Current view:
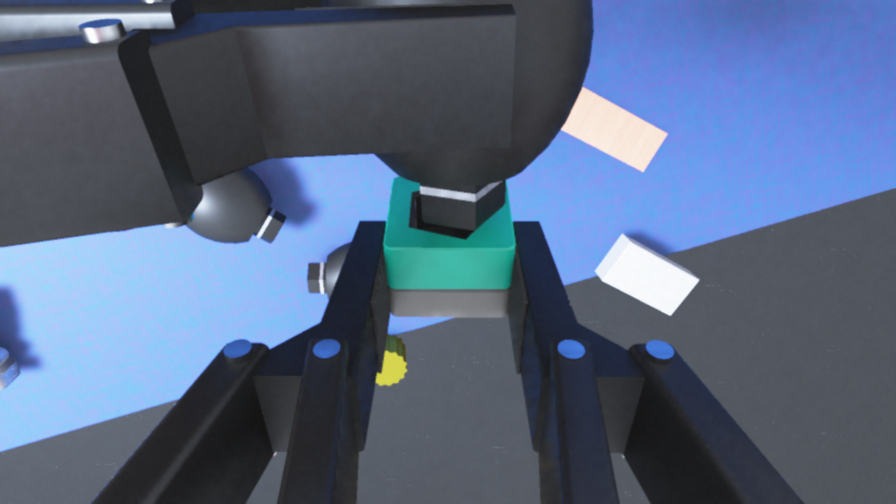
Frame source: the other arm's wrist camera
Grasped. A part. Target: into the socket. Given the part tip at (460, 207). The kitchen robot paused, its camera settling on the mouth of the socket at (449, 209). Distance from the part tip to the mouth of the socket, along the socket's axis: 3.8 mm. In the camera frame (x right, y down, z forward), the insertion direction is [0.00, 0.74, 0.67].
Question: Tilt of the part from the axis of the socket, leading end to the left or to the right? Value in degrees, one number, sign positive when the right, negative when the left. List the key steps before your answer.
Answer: Leading end at (460, 207)
10 mm back along its center line: (459, 168)
If it were straight, that would be at (460, 171)
The difference has a component of 1.5 px to the left
At about 4.63 px/mm, that's 1.5 / 4.63 = 0.3 mm
Its rear end leans asin(0.3 / 10) = 2° that way, so its leading end points to the right
Answer: 2
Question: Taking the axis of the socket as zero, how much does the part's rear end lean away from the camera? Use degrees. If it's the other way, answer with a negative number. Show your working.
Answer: If it were straight, the part would be seen about 52° from end-on
It's seen about 58° from end-on
Its rear end leans 58 - 52 = 6° further from the camera, so its leading end points nearer to the camera
Answer: 6
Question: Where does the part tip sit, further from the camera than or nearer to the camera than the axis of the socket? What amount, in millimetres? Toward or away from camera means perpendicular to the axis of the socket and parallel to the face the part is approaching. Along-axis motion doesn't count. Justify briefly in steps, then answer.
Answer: Leading end at (460, 207), socket at (449, 209)
Gap along the axis ≈ 3.8 mm
Pushed straight in, it lands at (459, 220)
Its miss has a component of 11.4 px nearer to the camera
Scale that way ≈ 2.66 px/mm
Offset = 11.4 / 2.66 = 4.3 mm
Answer: 4.3 mm nearer
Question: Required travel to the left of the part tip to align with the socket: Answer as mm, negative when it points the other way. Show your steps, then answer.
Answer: Leading end at (460, 207), socket at (449, 209)
Gap along the axis ≈ 3.8 mm
Pushed straight in, it lands at (459, 220)
Its miss has a component of 10.5 px to the right
Scale that way ≈ 4.25 px/mm
Offset = 10.5 / 4.25 = 2.5 mm
Answer: 2.5
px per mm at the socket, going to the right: 4.2
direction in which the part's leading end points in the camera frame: [0.03, 0.80, 0.60]
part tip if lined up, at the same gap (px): (449, 196)
